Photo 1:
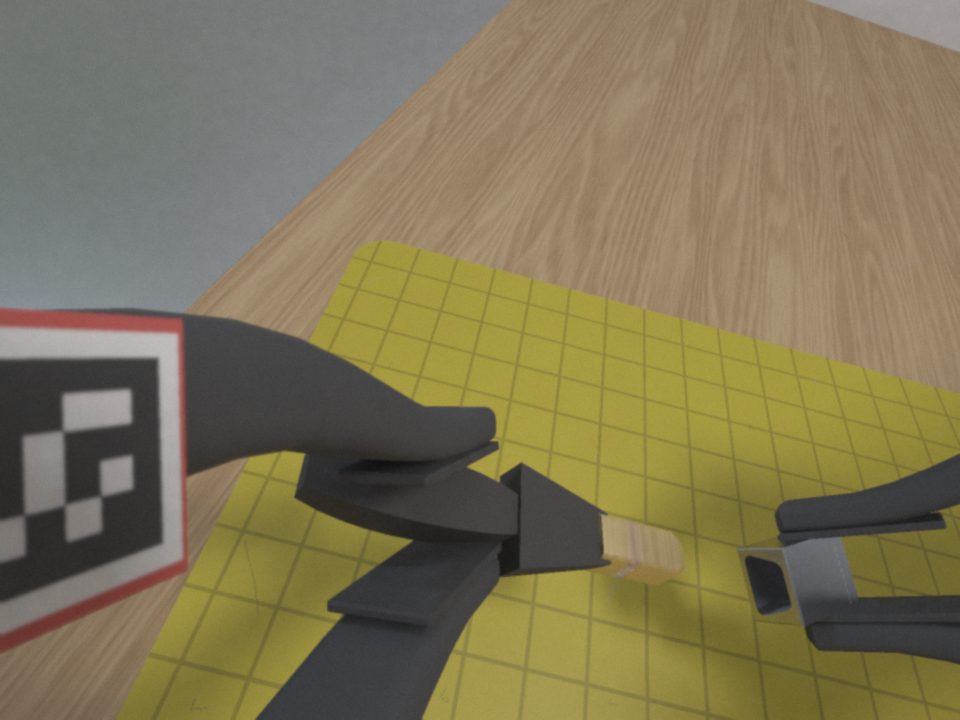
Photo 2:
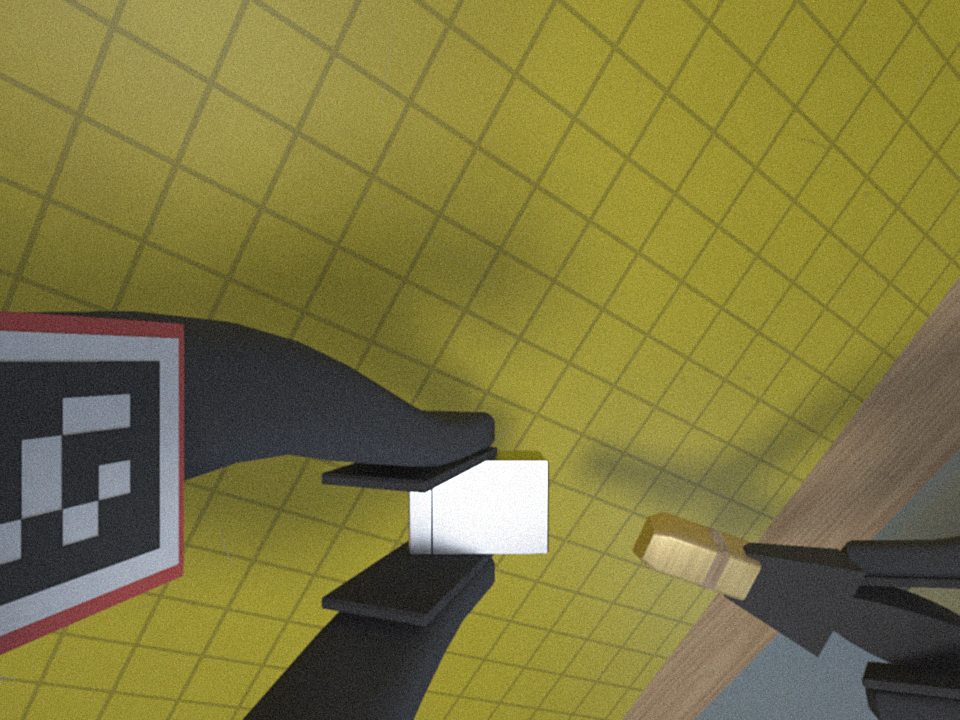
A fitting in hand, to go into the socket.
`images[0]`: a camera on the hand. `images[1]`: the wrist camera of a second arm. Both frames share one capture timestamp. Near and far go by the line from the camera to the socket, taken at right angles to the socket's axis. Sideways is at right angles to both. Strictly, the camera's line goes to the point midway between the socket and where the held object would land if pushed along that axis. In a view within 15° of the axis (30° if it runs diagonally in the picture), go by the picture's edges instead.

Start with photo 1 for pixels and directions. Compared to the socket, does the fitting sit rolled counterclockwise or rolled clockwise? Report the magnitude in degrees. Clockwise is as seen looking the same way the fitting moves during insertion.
12 degrees counterclockwise
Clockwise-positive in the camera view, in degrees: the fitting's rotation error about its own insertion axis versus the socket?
-12°
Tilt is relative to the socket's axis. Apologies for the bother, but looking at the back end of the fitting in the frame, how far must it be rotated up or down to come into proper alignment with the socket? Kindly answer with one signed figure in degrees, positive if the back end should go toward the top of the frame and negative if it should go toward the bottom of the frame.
-20°
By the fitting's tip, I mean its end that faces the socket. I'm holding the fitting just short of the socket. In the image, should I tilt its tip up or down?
Up
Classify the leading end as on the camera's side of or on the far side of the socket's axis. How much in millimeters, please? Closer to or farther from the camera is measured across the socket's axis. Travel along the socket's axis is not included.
4.1 mm to the far side
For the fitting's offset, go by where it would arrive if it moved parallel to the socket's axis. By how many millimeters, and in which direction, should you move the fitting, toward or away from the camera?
4.1 mm toward the camera
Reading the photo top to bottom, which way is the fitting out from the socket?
Toward the top
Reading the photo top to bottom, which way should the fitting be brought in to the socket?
Toward the bottom
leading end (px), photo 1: [674, 557]
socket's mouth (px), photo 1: [768, 585]
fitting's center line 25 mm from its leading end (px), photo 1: [587, 537]
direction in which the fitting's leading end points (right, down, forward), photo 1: [0.88, 0.30, 0.36]
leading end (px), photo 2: [644, 539]
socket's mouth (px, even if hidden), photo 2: [544, 498]
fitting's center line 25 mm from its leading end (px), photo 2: [747, 574]
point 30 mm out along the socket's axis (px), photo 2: [692, 498]
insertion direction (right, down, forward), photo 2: [-1.00, 0.00, -0.02]
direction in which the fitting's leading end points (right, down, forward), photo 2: [-0.94, -0.34, -0.10]
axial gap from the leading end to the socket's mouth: 22.4 mm
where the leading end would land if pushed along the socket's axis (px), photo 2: [539, 540]
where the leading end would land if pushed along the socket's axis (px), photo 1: [731, 541]
